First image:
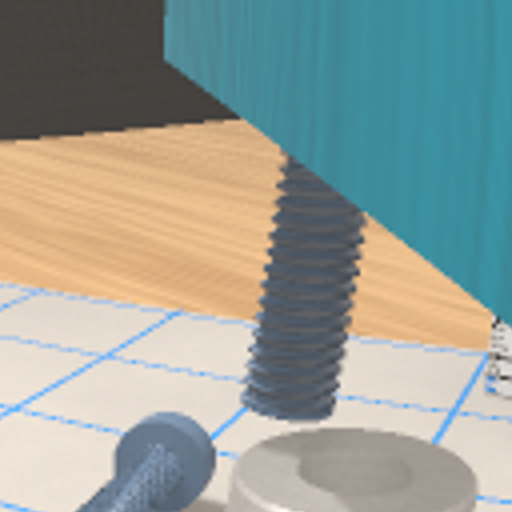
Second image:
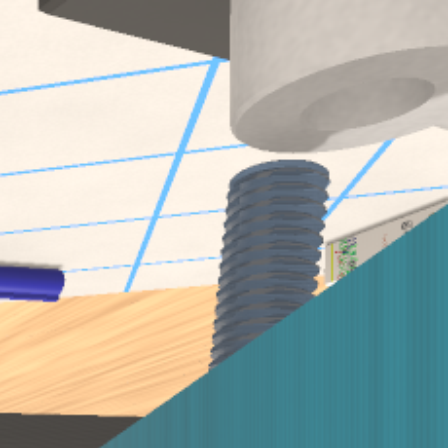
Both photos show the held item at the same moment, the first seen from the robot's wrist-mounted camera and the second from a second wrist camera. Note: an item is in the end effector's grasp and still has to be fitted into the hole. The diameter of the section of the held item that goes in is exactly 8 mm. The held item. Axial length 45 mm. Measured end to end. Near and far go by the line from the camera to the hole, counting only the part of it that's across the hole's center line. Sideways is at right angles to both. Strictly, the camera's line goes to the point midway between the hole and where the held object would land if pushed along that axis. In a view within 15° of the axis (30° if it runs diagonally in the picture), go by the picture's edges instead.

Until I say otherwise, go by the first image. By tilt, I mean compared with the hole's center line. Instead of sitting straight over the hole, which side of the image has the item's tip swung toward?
Left
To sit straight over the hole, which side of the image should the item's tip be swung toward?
Right
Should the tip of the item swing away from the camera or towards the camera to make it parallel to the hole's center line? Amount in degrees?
Away, 5°
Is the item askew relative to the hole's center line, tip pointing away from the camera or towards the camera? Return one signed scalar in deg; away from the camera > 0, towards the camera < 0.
-5
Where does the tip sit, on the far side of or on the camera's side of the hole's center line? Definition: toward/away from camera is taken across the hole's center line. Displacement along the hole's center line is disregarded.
Far side
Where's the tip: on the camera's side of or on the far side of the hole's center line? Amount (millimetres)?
Far side, 6.3 mm
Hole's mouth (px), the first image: [356, 471]
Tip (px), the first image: [286, 408]
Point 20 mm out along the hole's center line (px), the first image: [383, 208]
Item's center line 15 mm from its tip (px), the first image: [319, 221]
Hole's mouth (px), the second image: [365, 105]
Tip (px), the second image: [278, 177]
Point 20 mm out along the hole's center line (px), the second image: [364, 354]
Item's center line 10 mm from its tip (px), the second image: [266, 289]
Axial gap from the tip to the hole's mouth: 2.4 mm
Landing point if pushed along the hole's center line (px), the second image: [278, 150]
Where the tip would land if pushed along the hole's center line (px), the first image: [282, 436]
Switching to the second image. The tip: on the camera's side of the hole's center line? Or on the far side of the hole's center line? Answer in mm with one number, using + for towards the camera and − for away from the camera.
-6.2
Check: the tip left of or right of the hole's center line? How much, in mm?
Left, 6.1 mm
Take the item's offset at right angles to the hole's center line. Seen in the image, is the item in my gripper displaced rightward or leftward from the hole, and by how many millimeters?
Leftward, 6.1 mm
